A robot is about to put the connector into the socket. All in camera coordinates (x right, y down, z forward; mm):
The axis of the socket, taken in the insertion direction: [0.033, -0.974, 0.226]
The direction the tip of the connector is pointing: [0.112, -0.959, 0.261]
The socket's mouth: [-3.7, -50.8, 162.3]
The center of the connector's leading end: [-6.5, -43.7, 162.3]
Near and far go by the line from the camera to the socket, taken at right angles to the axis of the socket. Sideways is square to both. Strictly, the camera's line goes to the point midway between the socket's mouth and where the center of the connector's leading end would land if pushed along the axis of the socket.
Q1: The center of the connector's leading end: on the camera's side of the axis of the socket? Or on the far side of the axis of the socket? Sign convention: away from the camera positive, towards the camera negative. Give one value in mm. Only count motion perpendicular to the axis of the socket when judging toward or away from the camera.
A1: 1.8
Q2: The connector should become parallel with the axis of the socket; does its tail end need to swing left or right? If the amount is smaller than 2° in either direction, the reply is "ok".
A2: Right
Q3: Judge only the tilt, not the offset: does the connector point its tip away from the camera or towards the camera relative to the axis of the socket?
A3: Away
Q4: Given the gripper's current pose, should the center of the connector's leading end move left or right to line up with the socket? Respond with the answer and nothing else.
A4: Right
